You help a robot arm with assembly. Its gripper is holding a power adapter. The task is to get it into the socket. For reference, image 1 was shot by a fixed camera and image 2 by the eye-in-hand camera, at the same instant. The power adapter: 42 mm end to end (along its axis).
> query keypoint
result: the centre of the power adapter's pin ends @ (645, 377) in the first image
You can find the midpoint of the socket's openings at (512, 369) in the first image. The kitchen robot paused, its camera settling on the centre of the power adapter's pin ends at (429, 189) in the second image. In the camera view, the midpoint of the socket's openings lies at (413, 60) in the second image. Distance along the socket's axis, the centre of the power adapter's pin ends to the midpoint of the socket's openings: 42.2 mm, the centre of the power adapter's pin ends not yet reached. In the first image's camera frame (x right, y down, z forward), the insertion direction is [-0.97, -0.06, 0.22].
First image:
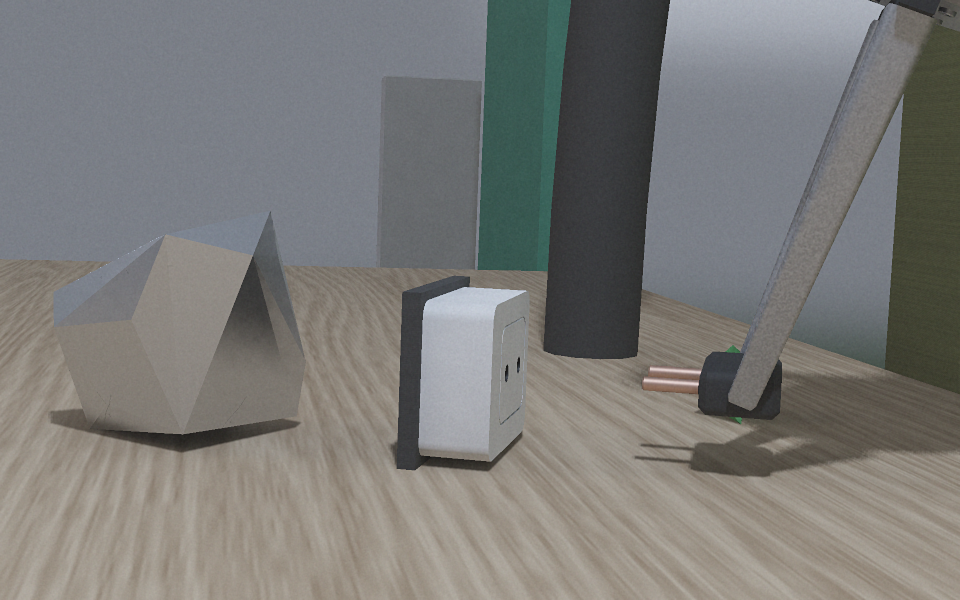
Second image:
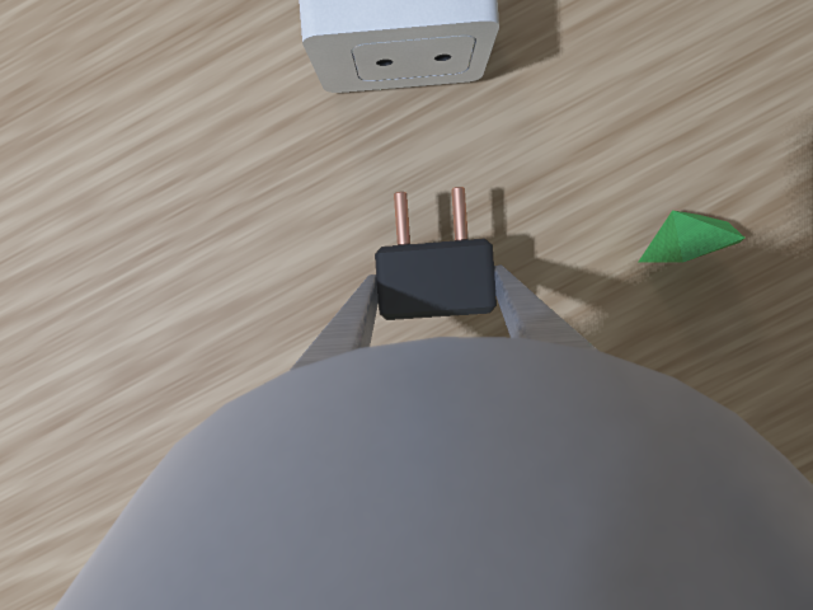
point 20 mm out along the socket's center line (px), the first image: (574, 373)
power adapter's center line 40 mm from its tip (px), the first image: (775, 386)
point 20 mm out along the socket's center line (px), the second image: (418, 122)
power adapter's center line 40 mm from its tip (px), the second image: (437, 311)
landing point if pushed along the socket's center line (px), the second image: (419, 59)
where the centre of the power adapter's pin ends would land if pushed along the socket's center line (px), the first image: (514, 367)
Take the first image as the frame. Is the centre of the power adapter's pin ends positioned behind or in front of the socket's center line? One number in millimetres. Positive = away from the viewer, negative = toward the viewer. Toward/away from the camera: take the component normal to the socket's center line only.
2.0
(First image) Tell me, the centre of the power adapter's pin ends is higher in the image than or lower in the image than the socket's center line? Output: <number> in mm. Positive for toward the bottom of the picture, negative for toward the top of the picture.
-0.4
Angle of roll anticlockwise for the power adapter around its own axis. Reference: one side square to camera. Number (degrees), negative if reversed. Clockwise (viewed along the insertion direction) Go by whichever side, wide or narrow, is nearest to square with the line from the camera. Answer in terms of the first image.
11
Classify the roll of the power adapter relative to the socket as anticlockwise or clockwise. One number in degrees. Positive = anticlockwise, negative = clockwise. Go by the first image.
2
